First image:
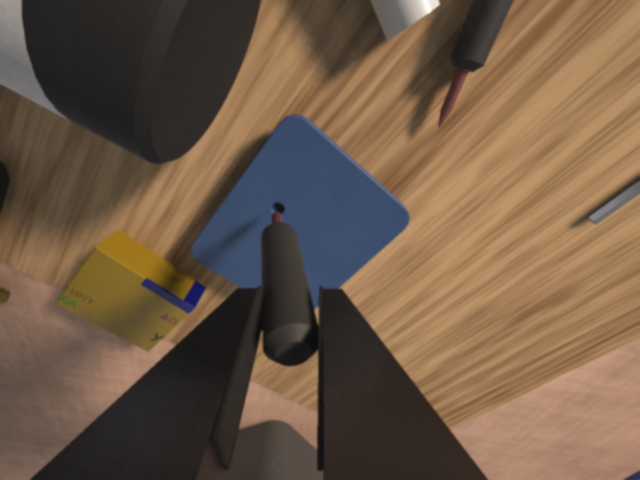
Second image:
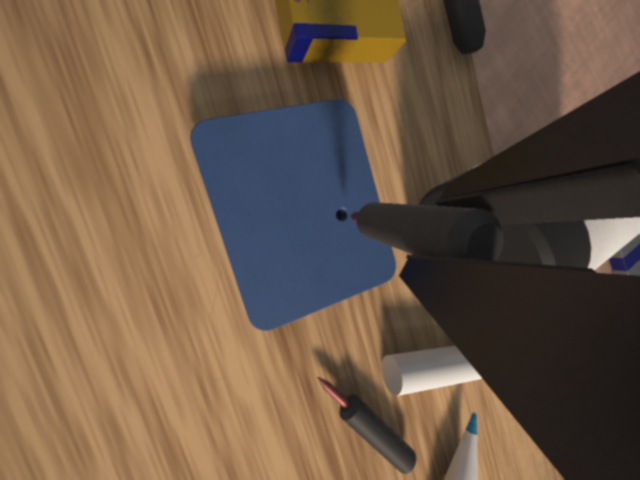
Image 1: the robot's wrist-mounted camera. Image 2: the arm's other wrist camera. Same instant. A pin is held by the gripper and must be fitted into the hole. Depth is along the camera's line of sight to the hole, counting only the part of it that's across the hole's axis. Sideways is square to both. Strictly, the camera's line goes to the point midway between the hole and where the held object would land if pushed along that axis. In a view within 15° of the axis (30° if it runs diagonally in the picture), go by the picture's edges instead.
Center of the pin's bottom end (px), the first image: (275, 210)
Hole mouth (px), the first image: (278, 208)
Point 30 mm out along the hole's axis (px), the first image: (263, 253)
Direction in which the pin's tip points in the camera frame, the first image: [-0.18, -0.50, 0.85]
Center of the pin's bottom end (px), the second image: (351, 215)
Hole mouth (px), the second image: (341, 214)
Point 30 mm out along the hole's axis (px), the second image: (388, 204)
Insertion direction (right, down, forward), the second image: [-0.33, 0.00, 0.94]
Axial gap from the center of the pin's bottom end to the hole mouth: 5 mm
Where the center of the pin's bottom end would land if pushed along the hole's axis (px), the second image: (345, 216)
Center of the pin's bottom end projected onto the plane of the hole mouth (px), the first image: (277, 205)

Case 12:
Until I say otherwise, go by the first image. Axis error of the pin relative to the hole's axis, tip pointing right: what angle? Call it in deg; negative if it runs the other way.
-10

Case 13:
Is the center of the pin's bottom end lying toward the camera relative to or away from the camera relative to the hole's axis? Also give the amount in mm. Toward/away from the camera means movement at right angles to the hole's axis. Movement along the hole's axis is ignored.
Toward, 1 mm

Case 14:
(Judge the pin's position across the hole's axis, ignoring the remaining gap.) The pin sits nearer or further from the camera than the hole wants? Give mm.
Nearer, 1 mm.

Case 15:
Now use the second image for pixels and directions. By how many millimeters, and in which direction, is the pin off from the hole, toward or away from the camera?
1 mm away from the camera

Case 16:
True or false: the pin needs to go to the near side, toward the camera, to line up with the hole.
True
